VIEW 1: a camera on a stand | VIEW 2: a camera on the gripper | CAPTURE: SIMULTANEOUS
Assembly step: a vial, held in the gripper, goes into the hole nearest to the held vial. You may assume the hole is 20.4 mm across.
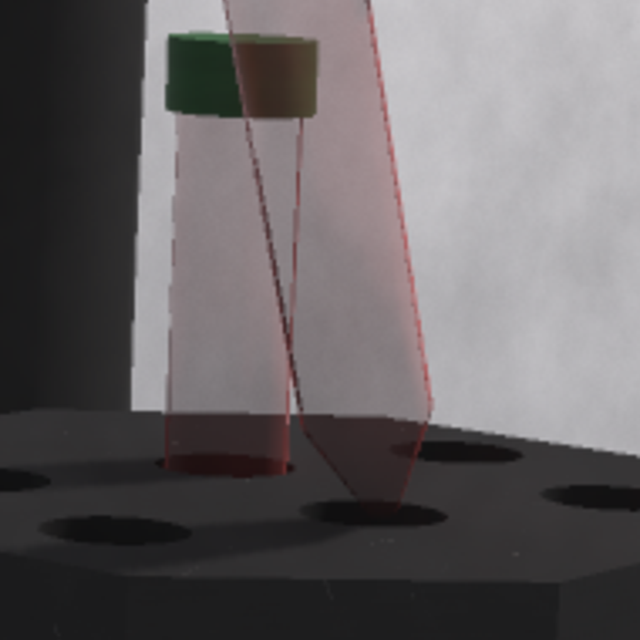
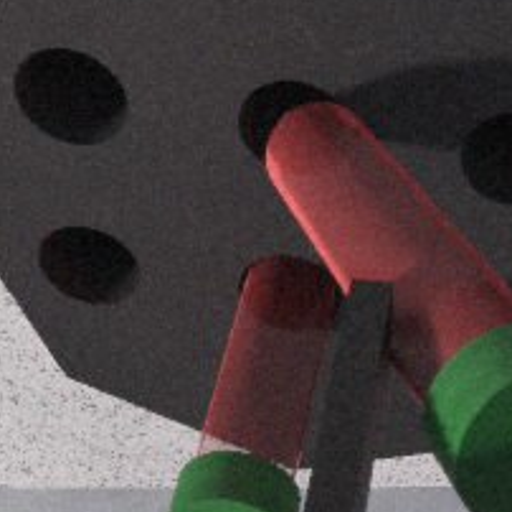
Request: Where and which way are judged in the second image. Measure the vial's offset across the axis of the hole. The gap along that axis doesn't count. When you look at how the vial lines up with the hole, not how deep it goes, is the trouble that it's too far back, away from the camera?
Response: No
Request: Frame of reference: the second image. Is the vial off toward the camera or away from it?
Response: toward
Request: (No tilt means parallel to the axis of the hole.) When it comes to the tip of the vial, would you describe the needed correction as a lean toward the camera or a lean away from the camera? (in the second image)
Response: Toward
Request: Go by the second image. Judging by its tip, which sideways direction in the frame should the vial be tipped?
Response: Right
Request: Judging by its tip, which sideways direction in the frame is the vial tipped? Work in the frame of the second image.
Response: Left
